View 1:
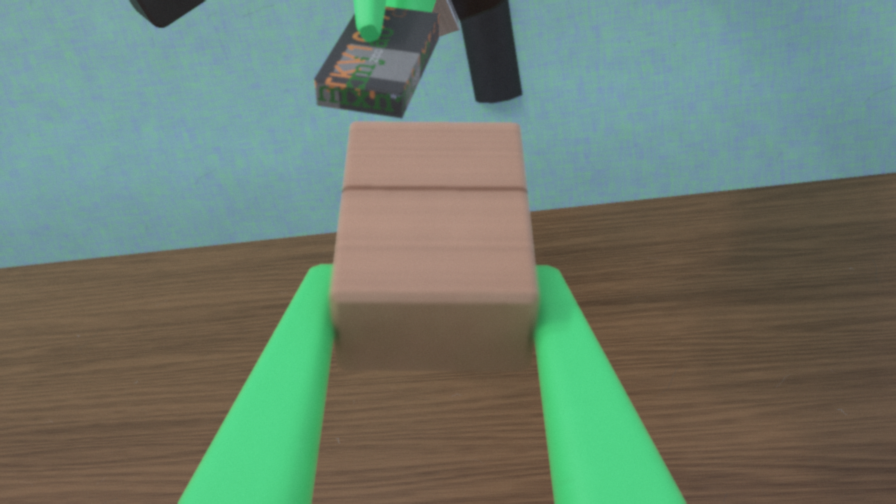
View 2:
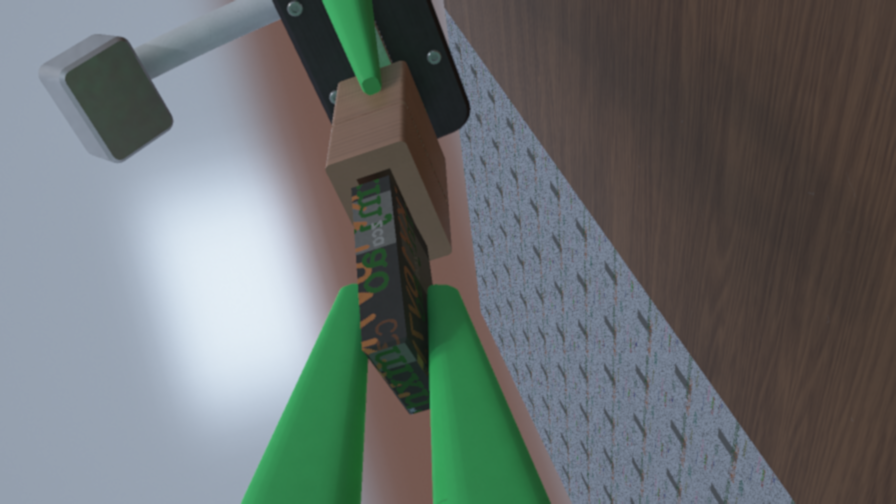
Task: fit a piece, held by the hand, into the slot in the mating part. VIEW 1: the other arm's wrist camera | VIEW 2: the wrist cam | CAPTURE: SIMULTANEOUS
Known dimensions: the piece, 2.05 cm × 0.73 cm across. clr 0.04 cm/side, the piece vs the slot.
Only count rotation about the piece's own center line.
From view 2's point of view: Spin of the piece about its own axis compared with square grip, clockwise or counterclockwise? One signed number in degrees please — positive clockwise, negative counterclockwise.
-21.5

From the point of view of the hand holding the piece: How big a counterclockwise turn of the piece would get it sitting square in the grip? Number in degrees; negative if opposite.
-21.5

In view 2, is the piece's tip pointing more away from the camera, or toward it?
Away

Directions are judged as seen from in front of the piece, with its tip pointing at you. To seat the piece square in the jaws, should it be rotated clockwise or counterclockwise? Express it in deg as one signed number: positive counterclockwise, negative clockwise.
+21.5

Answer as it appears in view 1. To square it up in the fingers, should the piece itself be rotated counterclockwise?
Yes
